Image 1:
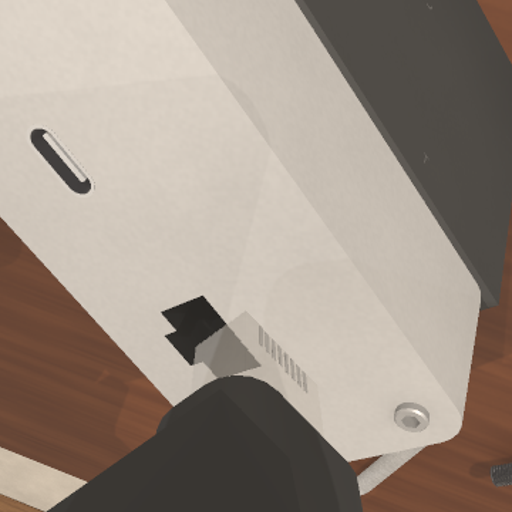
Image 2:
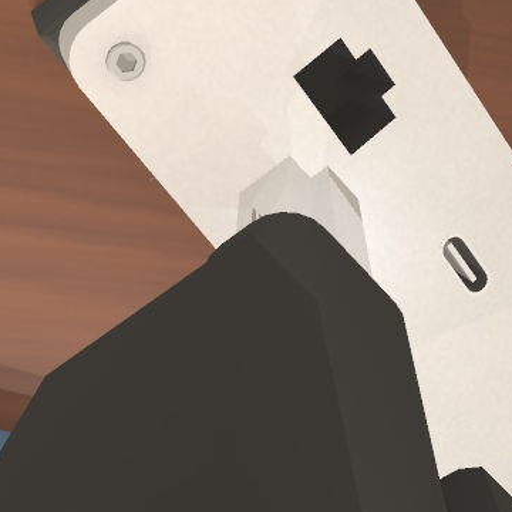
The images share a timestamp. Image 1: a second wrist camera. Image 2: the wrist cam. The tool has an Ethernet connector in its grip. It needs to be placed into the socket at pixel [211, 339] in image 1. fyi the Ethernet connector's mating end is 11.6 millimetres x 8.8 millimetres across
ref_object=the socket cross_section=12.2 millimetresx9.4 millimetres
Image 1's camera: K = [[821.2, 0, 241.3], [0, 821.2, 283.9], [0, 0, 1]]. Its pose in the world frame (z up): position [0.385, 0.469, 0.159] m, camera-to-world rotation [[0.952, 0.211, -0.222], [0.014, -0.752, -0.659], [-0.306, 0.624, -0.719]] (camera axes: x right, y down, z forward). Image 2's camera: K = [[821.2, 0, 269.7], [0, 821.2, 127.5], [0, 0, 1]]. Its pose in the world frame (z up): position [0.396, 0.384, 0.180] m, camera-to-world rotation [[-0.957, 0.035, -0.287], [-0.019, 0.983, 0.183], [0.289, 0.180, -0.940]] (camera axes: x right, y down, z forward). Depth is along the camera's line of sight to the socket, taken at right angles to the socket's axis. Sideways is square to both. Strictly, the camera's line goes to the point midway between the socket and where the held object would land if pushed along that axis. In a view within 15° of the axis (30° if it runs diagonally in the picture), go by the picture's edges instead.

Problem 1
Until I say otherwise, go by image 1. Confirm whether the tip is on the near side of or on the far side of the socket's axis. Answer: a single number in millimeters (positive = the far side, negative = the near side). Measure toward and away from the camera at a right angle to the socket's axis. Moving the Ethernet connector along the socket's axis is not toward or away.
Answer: -12.2

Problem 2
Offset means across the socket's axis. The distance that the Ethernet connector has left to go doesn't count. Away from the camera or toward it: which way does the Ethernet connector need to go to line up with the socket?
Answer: away

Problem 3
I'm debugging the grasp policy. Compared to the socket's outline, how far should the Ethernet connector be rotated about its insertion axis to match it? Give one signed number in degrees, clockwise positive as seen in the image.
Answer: 5.0°

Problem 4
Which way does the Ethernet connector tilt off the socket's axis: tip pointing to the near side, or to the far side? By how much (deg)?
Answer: far side, 18.7°

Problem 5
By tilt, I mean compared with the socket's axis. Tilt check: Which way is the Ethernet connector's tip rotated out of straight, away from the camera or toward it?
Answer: The tip is rotated 18.7° away from the camera.
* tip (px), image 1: (257, 365)
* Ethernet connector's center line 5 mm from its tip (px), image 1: (257, 393)
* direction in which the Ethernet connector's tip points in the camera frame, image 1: [0.01, -0.46, 0.89]
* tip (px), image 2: (300, 211)
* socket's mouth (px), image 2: (345, 97)
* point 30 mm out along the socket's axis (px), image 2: (482, 150)
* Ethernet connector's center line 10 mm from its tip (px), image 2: (303, 266)
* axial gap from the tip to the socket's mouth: 11.4 mm
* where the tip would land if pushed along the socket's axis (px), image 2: (268, 184)
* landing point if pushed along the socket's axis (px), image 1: (287, 294)

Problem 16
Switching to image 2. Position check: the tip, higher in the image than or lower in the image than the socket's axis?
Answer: lower
